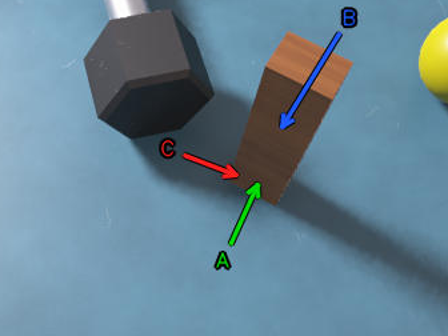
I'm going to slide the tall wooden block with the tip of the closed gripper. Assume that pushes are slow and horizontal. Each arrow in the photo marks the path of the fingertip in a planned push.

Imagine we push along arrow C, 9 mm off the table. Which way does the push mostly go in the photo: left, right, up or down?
right

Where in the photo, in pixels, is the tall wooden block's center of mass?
(280, 131)

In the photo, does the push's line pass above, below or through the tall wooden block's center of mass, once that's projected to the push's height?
Below it

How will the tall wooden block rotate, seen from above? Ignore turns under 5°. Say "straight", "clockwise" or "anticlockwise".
anticlockwise
